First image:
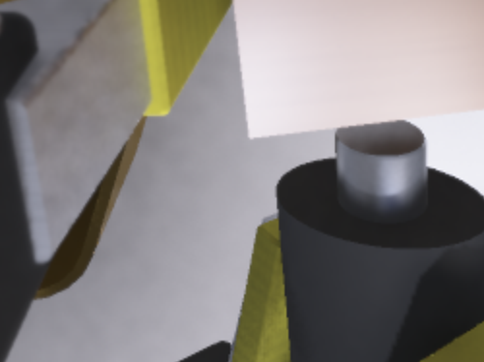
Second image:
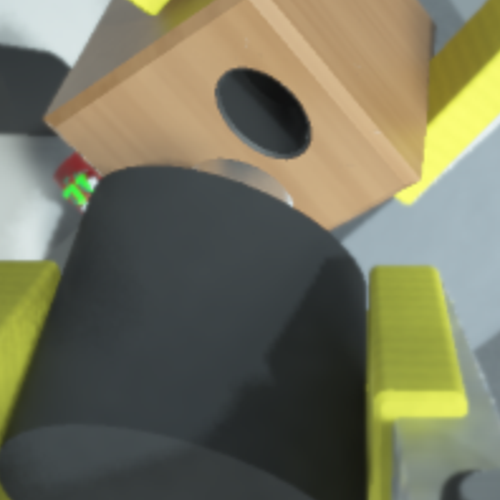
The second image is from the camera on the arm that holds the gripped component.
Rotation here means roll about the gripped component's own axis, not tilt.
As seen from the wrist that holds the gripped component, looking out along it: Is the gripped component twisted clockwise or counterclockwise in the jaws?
Clockwise
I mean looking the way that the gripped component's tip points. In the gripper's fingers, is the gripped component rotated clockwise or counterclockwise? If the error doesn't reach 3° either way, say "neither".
Clockwise
